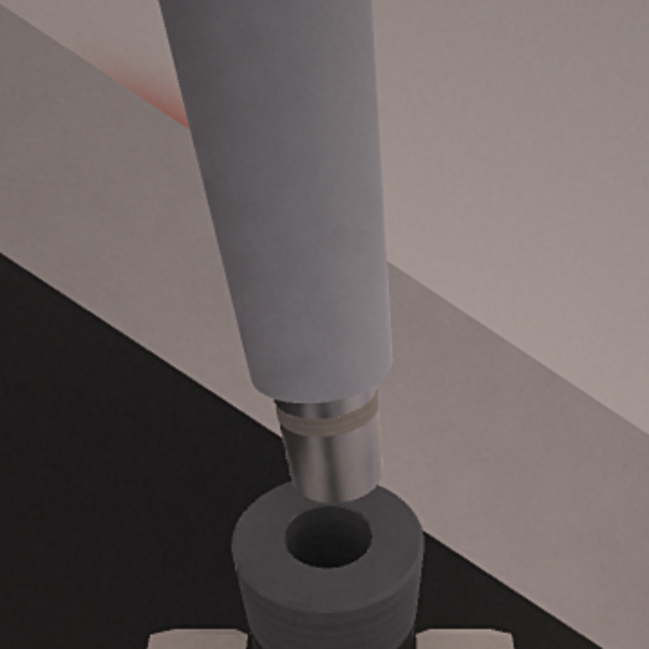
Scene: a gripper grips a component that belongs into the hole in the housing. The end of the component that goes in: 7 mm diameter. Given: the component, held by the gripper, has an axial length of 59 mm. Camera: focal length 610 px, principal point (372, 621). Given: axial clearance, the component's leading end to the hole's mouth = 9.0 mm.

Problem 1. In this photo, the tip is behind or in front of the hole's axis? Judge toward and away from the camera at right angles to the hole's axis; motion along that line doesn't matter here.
In front

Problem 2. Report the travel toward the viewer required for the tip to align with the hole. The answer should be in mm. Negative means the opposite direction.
-2.9

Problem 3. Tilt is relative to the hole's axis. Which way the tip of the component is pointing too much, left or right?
It points too much to the right.

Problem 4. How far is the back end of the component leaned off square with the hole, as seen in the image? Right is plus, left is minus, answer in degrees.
-5°

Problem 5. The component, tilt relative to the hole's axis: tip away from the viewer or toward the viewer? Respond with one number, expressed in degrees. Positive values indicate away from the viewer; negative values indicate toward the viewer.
-4

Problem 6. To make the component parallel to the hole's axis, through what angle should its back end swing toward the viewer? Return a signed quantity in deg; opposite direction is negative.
4

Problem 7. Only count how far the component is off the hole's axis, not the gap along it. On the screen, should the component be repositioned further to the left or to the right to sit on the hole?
It should be repositioned further to the left.
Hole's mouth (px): (328, 534)
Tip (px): (337, 475)
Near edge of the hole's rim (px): (329, 566)
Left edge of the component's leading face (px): (292, 480)
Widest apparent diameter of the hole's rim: 88 px
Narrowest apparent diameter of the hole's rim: 62 px
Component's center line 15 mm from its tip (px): (305, 257)
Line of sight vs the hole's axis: 46 degrees
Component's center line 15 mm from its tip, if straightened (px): (330, 262)
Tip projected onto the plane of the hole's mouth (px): (340, 557)
